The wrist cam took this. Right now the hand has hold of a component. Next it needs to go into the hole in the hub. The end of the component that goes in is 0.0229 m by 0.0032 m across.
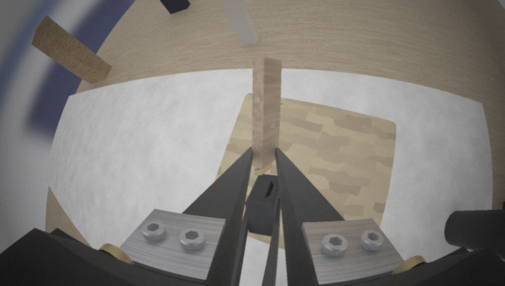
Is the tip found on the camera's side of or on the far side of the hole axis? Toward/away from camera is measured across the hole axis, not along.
camera's side
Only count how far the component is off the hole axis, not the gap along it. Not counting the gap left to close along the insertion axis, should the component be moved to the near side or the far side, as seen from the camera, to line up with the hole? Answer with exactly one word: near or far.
far
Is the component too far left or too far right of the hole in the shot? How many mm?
Left, 3 mm
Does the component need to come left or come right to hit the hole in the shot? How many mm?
Right, 3 mm
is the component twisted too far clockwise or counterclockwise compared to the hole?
clockwise
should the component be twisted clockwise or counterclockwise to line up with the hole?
counterclockwise
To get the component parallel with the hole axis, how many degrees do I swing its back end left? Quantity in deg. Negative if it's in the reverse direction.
4
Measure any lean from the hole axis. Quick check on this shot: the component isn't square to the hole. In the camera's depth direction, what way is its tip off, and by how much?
Toward the camera, 7°
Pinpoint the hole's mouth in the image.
(270, 189)
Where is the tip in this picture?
(265, 170)
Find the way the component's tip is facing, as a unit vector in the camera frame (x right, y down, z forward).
[-0.01, 0.94, 0.33]
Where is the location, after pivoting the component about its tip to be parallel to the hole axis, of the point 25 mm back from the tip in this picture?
(264, 139)
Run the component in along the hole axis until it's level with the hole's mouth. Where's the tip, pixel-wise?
(266, 201)
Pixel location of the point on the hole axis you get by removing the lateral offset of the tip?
(269, 159)
